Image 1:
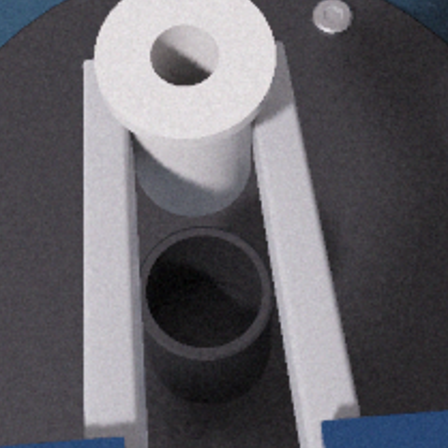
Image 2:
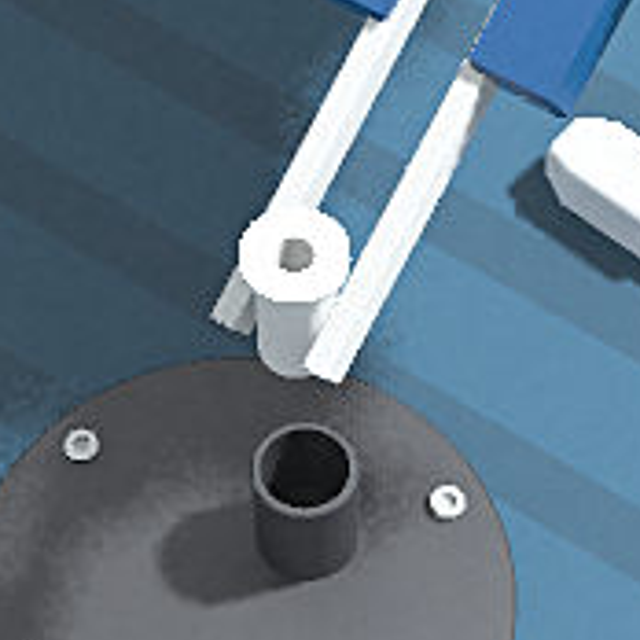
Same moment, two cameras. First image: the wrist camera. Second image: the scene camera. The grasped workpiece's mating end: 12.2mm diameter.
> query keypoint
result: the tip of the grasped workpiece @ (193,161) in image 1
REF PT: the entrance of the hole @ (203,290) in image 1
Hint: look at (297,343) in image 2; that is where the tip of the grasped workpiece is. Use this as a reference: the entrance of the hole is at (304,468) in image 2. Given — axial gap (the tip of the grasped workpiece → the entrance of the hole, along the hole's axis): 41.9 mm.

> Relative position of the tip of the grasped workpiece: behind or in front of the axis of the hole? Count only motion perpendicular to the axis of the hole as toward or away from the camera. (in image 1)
behind
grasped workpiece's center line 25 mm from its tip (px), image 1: (184,57)
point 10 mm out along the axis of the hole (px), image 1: (201,266)
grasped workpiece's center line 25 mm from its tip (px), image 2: (294,256)
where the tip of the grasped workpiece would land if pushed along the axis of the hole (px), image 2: (301,472)
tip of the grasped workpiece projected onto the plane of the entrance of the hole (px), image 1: (202,283)
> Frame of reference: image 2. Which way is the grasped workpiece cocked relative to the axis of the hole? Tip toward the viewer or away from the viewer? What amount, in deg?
0°
